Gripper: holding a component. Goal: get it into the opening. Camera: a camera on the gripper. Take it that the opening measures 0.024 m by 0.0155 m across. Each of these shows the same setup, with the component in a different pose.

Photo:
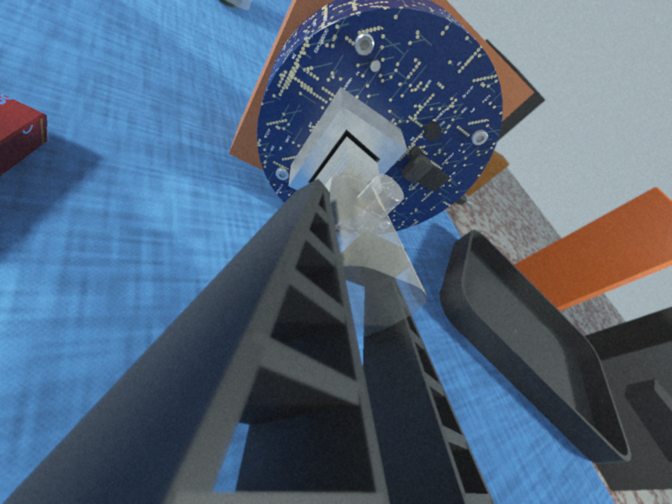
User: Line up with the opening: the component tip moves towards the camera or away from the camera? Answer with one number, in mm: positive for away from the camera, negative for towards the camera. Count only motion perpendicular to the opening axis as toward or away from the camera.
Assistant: -0.1
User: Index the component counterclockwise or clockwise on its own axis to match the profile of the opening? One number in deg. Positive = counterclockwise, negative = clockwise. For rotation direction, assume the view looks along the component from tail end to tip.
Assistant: 0
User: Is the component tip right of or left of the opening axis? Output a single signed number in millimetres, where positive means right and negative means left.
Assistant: -0.1
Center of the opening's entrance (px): (344, 168)
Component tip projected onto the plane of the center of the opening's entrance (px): (344, 168)
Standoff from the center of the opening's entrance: 1.0 mm

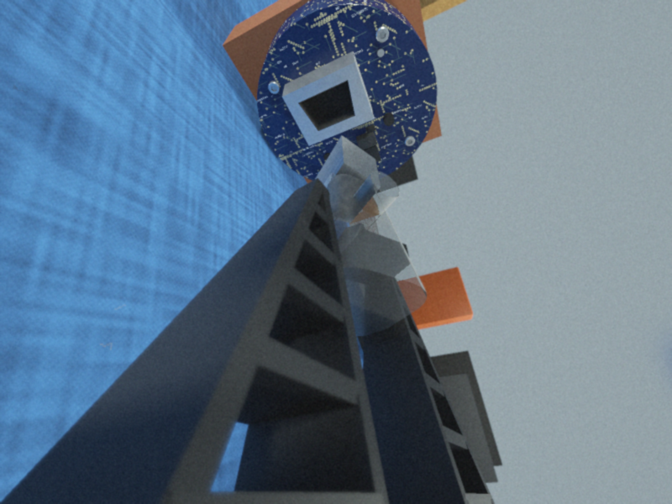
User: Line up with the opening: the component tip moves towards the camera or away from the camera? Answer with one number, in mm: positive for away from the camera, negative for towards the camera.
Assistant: 2.8
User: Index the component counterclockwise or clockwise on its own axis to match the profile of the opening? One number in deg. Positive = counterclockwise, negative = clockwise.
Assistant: -38
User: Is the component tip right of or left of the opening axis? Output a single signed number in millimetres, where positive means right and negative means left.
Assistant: 4.7
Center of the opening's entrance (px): (329, 108)
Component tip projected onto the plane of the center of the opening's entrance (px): (339, 101)
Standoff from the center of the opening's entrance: 53.4 mm

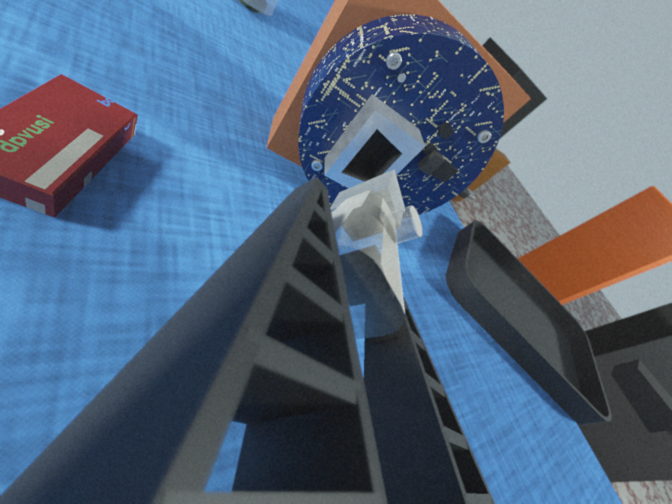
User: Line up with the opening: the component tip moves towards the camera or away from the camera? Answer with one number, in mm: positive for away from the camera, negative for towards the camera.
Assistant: 1.4
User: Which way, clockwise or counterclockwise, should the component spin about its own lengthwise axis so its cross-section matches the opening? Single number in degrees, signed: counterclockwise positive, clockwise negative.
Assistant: 24
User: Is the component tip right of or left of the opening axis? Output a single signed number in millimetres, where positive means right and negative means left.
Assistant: -1.4
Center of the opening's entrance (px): (372, 161)
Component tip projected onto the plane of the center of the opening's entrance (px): (369, 159)
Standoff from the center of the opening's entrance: 24.8 mm

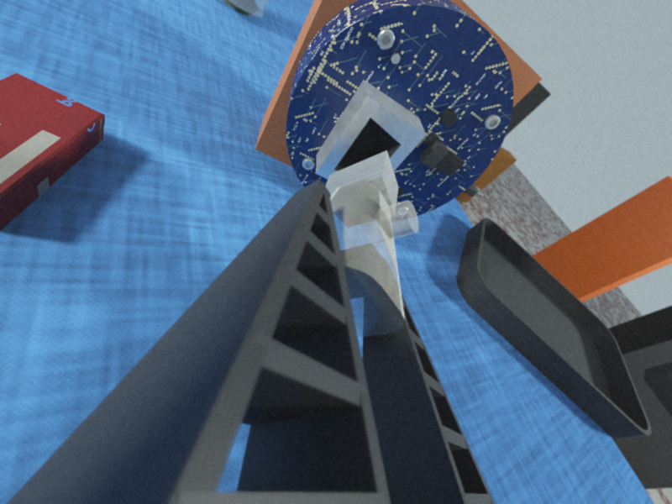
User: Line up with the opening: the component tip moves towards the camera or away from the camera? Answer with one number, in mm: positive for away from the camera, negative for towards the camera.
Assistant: -0.5
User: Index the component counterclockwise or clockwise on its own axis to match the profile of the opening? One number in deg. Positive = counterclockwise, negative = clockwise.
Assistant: 26
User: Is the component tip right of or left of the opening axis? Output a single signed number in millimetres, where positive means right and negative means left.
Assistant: -2.0
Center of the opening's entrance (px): (368, 155)
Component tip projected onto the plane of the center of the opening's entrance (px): (363, 157)
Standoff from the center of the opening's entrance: 13.7 mm

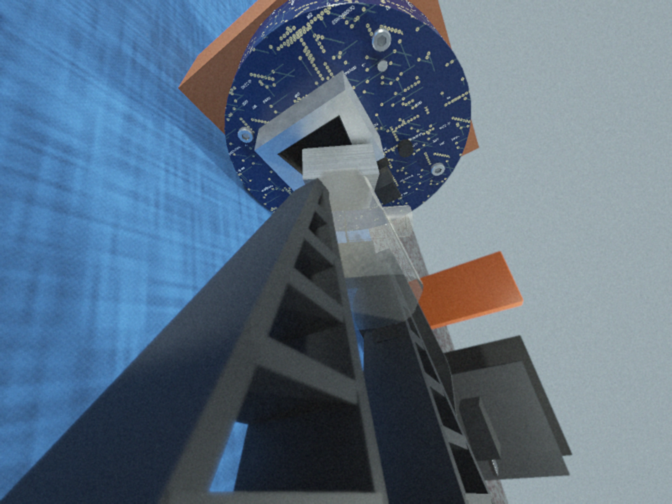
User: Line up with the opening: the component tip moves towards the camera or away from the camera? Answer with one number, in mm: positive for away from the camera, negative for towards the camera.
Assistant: -3.3
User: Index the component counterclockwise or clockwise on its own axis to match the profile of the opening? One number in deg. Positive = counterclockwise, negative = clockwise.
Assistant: 30
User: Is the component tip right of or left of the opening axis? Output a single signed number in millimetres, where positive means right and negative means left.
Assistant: 5.7
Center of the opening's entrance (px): (320, 153)
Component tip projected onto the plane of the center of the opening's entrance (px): (337, 161)
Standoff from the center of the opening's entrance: 1.4 mm

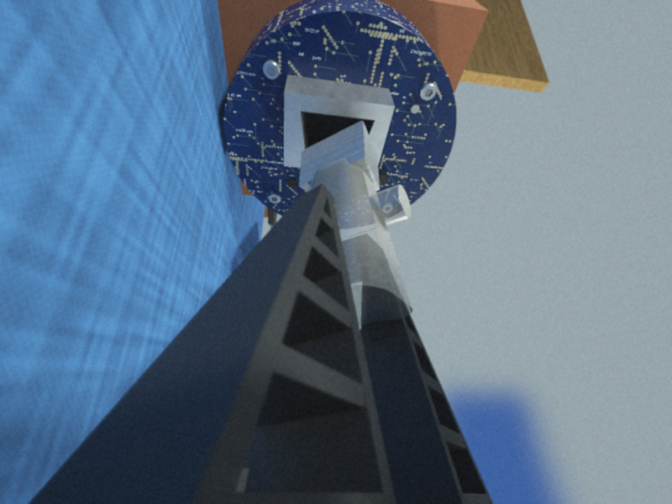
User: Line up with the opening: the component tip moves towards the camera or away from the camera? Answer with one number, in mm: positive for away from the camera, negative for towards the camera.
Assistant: 0.3
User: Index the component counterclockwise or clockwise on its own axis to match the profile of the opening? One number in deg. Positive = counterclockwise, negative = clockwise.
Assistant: -40
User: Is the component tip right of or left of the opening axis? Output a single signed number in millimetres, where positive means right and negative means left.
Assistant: 2.3
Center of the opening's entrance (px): (335, 138)
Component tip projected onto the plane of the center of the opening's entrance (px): (341, 137)
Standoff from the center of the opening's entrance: 8.4 mm

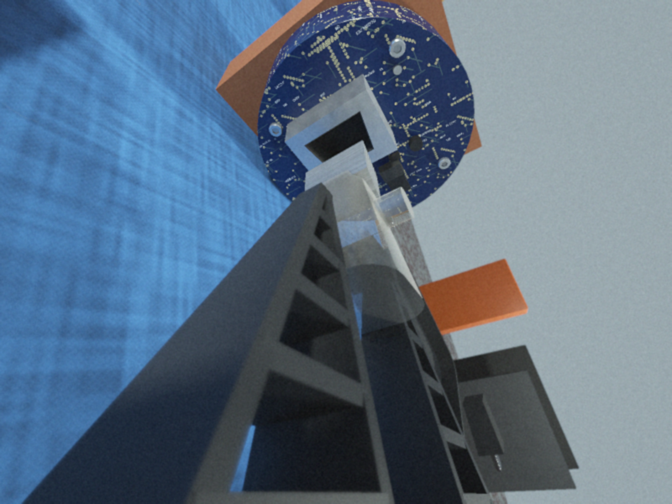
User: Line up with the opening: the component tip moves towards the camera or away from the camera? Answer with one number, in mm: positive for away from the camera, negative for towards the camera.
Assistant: 0.0
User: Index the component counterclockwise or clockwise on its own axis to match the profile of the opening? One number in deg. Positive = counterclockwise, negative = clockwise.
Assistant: 0
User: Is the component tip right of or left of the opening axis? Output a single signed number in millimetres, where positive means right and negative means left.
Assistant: 0.0
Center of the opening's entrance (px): (342, 145)
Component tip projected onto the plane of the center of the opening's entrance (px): (342, 145)
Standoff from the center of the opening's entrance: 16.9 mm
